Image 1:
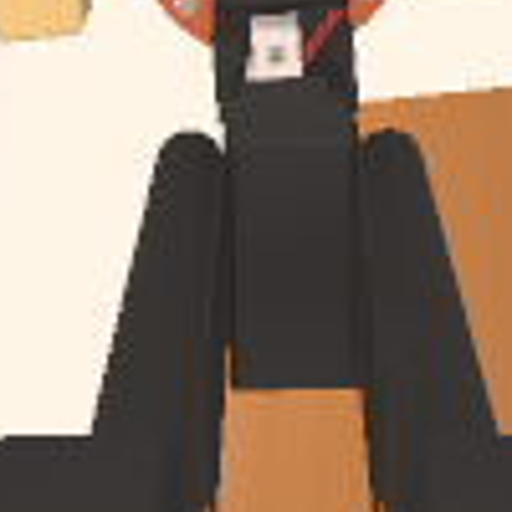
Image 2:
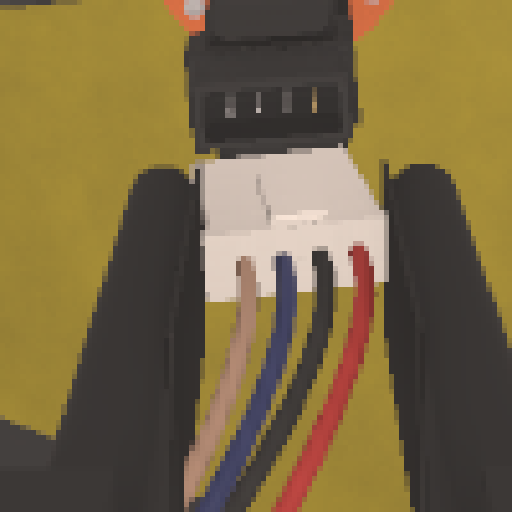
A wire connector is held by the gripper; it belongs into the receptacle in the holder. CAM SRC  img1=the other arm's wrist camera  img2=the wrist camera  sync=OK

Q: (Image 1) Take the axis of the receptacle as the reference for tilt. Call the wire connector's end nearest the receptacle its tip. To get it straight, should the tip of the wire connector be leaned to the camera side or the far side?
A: Lean it 9° to the far side.
